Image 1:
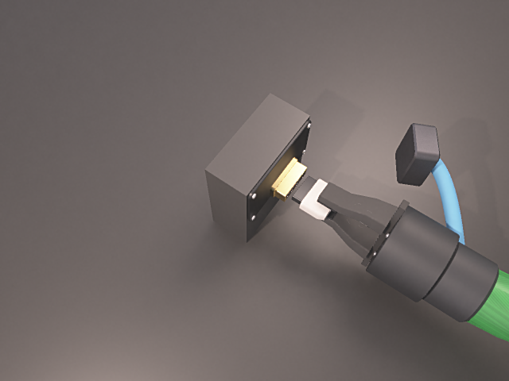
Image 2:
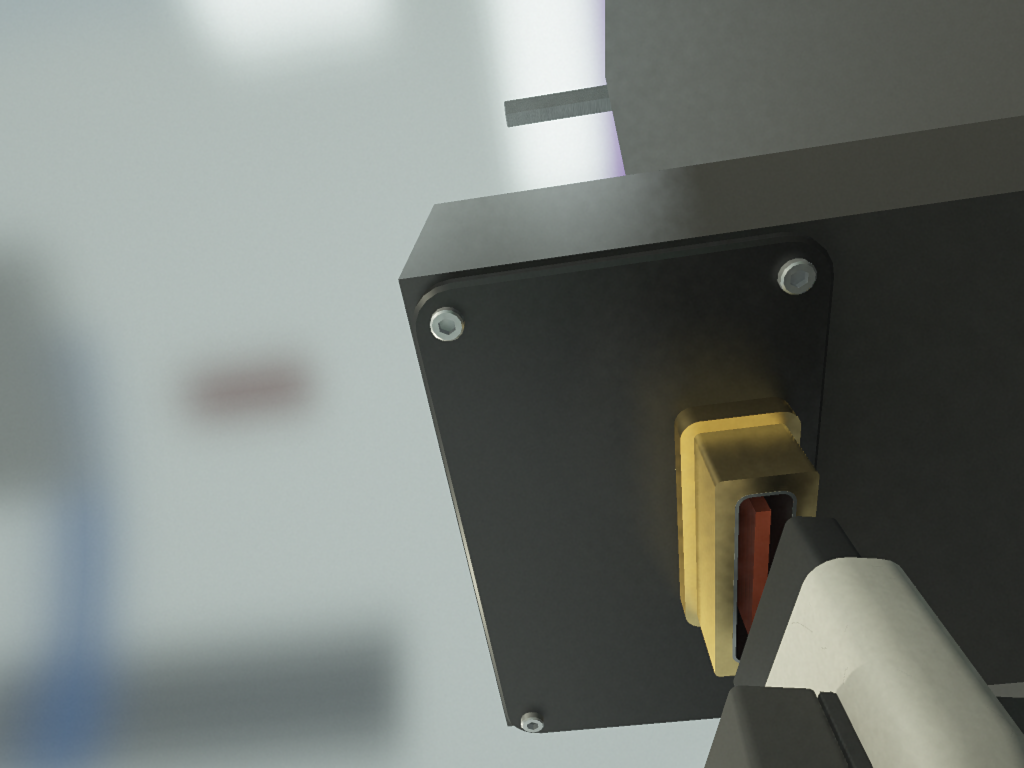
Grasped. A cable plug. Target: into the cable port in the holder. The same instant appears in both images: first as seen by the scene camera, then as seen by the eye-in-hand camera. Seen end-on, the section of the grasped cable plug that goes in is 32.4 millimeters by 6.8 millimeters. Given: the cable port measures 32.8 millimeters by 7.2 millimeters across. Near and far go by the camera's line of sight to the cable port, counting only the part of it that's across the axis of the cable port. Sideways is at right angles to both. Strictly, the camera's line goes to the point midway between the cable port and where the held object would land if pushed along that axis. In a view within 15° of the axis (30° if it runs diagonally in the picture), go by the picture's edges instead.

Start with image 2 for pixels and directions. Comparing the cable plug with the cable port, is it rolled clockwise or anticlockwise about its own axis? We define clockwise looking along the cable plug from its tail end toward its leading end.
Clockwise
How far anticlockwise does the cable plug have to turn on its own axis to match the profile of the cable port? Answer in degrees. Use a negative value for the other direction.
+12
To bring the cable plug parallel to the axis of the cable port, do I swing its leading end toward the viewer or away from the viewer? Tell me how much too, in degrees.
0°
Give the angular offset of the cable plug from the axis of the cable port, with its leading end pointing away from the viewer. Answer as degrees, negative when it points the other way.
0
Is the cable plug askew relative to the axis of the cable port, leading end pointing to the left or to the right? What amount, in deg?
Left, 1°
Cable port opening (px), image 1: (295, 184)
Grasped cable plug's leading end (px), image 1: (300, 187)
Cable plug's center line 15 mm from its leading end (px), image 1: (313, 195)
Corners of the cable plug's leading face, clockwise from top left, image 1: (308, 175), (307, 179), (290, 199), (292, 195)
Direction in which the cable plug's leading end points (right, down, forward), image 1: [-0.82, -0.51, 0.23]
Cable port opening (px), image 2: (762, 584)
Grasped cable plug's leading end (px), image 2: (781, 608)
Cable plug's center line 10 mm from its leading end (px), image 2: (810, 670)
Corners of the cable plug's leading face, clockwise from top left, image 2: (787, 514), (840, 516), (775, 686), (730, 685)
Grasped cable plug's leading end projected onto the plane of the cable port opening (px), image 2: (769, 581)
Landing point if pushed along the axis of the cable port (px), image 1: (295, 184)
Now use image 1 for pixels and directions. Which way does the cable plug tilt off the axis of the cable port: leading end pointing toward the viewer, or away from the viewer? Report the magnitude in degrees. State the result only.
Toward, 1°
